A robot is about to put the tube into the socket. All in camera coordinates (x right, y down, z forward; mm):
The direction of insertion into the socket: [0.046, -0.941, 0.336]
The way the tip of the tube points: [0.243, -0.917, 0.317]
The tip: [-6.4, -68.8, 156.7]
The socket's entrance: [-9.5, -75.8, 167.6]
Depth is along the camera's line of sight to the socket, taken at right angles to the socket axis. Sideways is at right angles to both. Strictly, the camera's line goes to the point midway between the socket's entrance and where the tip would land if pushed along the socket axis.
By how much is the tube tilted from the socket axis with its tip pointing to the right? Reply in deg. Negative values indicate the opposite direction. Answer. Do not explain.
11

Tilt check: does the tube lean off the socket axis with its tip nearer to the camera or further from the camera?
nearer

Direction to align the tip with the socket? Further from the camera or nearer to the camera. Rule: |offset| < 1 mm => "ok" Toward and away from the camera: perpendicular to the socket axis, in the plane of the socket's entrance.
further

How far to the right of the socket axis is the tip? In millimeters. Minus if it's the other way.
2.7
